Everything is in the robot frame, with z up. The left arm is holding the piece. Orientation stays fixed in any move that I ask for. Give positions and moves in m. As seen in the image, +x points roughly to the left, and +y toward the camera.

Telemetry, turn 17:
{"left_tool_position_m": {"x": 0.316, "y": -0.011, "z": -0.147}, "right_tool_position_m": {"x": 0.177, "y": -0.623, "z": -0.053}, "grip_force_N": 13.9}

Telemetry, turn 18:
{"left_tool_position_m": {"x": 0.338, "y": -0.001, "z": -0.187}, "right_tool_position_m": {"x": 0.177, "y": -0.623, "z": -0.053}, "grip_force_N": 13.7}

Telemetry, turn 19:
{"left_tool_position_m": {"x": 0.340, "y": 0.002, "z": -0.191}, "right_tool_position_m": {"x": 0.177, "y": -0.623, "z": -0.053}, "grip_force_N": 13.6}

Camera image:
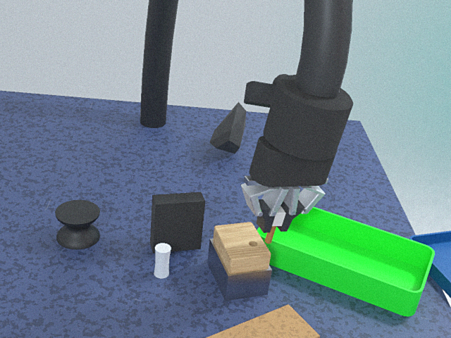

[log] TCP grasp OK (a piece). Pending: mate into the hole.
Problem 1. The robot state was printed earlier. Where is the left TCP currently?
{"x": 0.340, "y": 0.002, "z": -0.191}
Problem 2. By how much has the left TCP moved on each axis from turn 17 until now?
{"x": 0.024, "y": 0.013, "z": -0.044}
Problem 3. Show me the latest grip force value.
13.6 N
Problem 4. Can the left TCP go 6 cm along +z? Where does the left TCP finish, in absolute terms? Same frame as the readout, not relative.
{"x": 0.340, "y": 0.002, "z": -0.131}
